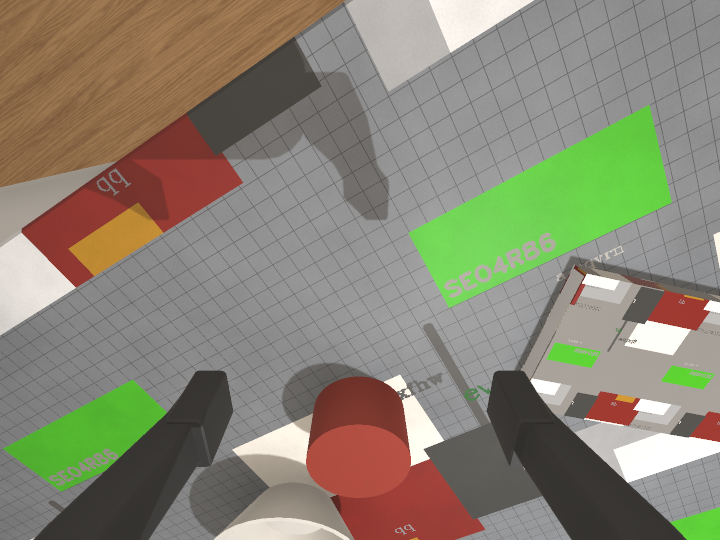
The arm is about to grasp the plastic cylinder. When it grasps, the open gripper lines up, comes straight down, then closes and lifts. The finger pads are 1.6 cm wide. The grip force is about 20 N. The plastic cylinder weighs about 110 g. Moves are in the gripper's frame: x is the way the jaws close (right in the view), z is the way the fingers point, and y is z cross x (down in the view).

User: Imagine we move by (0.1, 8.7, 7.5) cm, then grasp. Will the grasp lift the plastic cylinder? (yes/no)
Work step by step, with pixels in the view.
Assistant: Open fingertips: (291, 414) and (432, 414)
Their height above the table: 2.0 cm
Way in: clear.
The fingers overlap it by 2.0 cm from their tips.
Width at the pads: 5.8 cm
Once gripped, the pads press on it about 20° from head-on.
Weight: about 110 g
Center of mass: (358, 435), 1.8 cm horizontally from the middle of where it's gripped
The pads can hold that.
Answer: yes

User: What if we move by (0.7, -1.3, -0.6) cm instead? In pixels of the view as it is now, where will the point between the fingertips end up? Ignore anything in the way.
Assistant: (384, 372)

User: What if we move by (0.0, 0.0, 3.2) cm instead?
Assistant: (360, 337)

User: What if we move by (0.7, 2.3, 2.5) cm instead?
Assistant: (375, 392)

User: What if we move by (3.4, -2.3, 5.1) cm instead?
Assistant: (436, 268)
